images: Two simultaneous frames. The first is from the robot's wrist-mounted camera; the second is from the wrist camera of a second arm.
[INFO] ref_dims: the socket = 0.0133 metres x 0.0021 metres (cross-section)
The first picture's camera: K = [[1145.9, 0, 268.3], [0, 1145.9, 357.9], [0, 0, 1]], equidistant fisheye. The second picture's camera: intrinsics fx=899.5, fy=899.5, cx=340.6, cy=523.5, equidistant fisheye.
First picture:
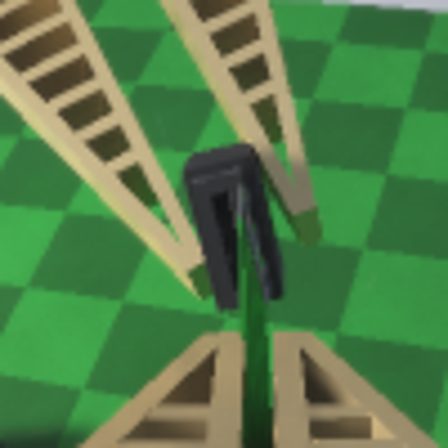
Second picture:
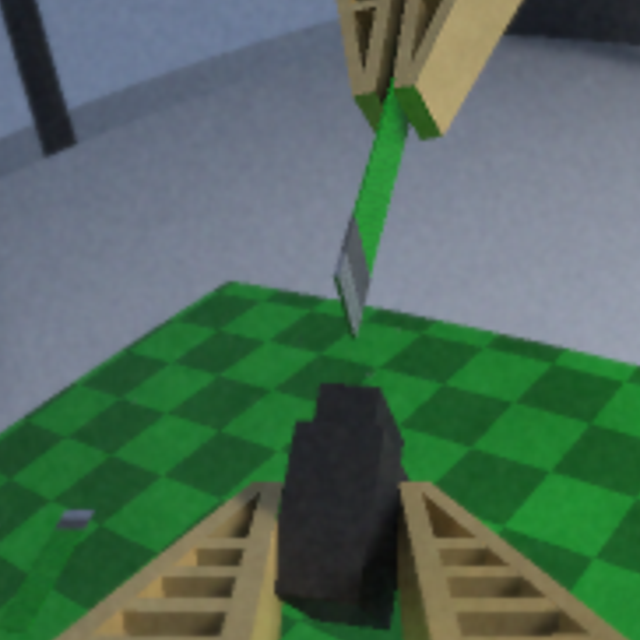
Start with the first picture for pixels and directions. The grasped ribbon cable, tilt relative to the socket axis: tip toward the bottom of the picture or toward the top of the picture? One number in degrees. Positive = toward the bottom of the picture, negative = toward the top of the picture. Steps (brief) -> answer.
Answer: Tip at (251, 230)
30 mm back along its center line: (255, 345)
If it were straight, that would be at (243, 287)
The difference has a component of 60.2 px toward the bottom of the picture
At about 9.68 px/mm, that's 60.2 / 9.68 = 6.2 mm
Its back end leans asin(6.2 / 30) = 12° that way, so its tip points toward the top of the picture
=> -12
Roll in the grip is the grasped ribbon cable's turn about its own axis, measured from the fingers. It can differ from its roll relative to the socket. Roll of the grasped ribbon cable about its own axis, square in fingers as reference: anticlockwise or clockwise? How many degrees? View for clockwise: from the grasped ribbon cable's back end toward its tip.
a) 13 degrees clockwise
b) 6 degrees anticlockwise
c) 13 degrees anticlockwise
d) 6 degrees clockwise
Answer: c
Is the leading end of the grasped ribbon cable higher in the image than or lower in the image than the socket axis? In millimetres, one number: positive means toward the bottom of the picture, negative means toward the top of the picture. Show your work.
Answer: Tip at (251, 230), socket at (231, 242)
Gap along the axis ≈ 12.2 mm
Pushed straight in, it lands at (253, 213)
Its miss has a component of 28.8 px toward the top of the picture
Scale that way ≈ 7.27 px/mm
Offset = 28.8 / 7.27 = 4.0 mm
=> -4.0
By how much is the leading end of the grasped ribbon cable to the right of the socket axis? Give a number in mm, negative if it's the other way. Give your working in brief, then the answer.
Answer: Tip at (251, 230), socket at (231, 242)
Gap along the axis ≈ 12.2 mm
Pushed straight in, it lands at (253, 213)
Its miss has a component of 21.6 px to the right
Scale that way ≈ 7.41 px/mm
Offset = 21.6 / 7.41 = 2.9 mm
=> 2.9
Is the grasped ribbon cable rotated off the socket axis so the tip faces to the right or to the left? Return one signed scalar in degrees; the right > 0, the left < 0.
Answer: -2
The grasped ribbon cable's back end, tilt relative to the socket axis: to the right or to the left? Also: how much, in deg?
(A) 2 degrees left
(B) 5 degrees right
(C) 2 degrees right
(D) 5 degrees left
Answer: C
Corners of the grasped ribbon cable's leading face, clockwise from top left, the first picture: (236, 187), (242, 185), (264, 271), (259, 273)
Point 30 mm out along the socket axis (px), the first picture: (220, 296)
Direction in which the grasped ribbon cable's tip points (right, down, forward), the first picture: [-0.03, -0.49, 0.87]
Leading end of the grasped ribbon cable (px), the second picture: (344, 309)
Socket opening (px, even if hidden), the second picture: (365, 413)
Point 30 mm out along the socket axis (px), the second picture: (398, 202)
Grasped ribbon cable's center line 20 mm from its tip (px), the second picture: (375, 196)
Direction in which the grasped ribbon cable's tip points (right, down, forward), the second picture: [-0.21, 0.89, -0.40]
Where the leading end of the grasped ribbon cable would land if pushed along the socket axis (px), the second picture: (328, 401)
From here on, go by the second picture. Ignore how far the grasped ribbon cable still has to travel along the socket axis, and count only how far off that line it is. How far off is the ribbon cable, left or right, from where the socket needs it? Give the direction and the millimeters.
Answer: 4.5 mm left
